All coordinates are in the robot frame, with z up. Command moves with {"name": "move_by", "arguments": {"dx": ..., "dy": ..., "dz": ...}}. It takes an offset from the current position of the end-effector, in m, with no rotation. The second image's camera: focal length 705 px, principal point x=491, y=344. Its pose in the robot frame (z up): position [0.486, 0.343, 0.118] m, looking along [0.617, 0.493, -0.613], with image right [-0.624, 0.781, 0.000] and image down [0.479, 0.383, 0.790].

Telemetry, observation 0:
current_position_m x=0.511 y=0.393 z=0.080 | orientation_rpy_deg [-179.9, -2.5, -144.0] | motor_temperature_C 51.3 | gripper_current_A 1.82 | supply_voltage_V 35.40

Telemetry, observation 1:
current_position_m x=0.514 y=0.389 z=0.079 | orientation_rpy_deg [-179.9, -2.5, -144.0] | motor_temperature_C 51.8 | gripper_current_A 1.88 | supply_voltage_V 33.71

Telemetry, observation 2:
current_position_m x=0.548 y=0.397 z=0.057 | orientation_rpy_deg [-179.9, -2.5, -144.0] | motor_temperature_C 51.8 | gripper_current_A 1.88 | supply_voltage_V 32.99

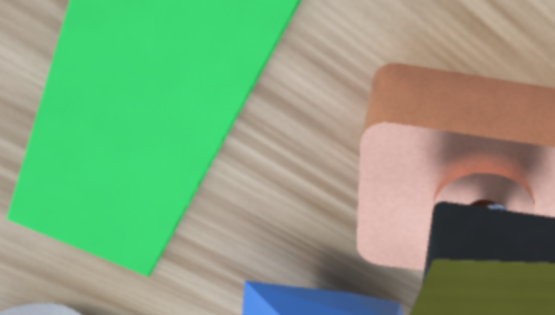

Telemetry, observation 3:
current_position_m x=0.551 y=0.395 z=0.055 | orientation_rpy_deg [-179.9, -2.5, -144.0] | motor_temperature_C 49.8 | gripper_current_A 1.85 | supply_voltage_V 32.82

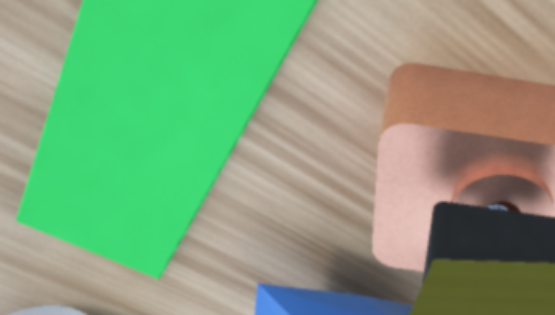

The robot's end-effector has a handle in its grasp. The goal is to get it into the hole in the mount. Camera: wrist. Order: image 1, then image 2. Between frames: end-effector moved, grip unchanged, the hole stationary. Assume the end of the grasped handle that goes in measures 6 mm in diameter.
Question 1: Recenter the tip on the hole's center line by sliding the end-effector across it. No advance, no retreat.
{"name": "move_by", "arguments": {"dx": -0.001, "dy": 0.001, "dz": 0.000}}

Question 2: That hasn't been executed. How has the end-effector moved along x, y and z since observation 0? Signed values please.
x=0.040 y=0.002 z=-0.025

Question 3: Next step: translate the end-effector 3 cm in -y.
{"name": "move_by", "arguments": {"dx": 0.000, "dy": -0.030, "dz": 0.000}}
